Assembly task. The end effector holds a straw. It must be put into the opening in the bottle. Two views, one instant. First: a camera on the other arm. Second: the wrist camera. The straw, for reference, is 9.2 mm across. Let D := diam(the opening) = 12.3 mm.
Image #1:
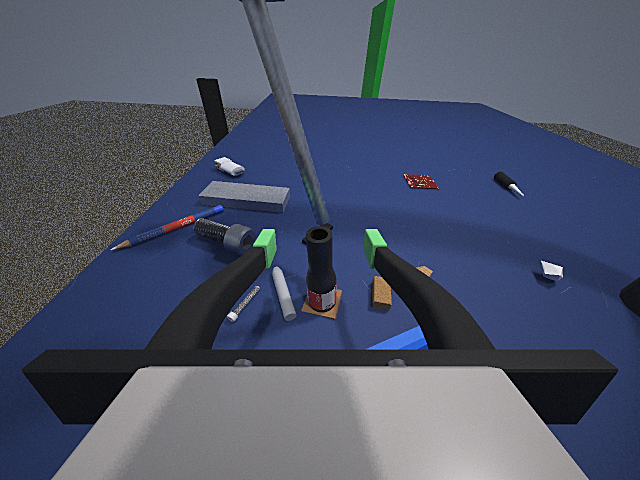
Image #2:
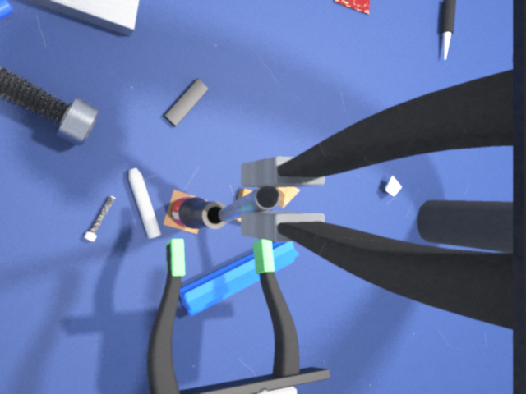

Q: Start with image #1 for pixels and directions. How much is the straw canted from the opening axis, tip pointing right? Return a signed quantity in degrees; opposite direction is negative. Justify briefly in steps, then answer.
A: Tip at [323, 221]
50 mm back along its center line: [298, 144]
If it were straight, that would be at [320, 142]
The difference has a component of 22.1 px left
At about 1.88 px/mm, that's 22.1 / 1.88 = 11.8 mm
Its back end leans asin(11.8 / 50) = 14° that way, so its tip points right
So: 14

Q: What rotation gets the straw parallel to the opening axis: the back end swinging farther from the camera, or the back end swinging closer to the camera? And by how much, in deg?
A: 5° closer
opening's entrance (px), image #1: [319, 234]
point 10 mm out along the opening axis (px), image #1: [318, 222]
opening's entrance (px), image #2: [215, 215]
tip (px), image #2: [225, 214]
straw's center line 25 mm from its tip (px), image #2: [230, 212]
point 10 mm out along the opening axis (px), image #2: [220, 215]
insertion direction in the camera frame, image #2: [-0.43, 0.00, 0.90]
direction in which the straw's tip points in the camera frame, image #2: [-0.20, 0.09, 0.97]
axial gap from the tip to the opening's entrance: 10.6 mm
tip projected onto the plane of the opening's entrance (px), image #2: [219, 214]
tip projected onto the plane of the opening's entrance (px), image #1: [323, 233]

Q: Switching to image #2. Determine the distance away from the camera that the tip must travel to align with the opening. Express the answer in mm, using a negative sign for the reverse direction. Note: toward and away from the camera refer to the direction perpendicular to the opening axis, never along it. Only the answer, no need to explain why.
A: -3.0

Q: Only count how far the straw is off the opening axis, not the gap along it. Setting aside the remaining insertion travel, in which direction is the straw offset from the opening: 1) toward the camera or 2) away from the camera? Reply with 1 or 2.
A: 2
